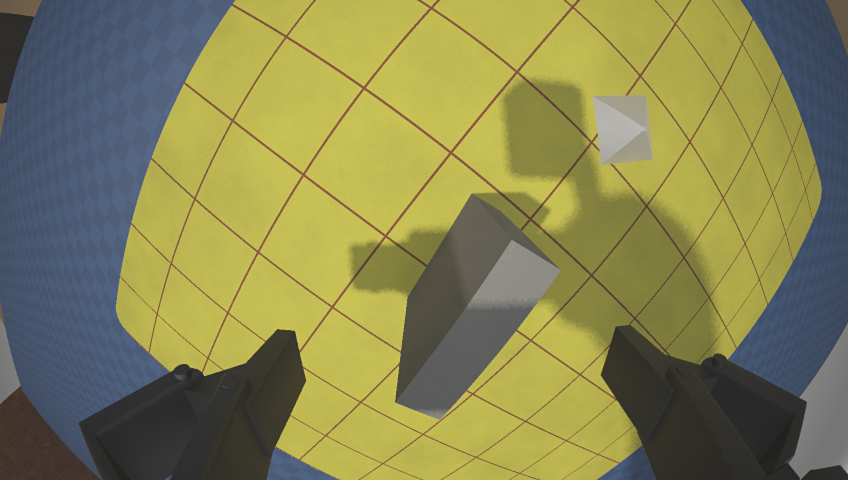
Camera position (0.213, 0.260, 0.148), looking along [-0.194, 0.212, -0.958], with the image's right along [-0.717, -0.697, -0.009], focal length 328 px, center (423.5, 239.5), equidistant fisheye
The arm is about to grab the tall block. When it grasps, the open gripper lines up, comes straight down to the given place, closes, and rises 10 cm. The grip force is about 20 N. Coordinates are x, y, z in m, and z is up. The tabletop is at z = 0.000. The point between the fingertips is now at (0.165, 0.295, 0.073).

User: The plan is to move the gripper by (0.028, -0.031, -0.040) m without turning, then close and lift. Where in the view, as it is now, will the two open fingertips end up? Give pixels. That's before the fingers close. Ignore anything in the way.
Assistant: (329, 194) and (581, 197)

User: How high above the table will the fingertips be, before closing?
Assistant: 0.033 m

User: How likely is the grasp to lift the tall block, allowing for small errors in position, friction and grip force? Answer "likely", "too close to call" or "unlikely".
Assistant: too close to call
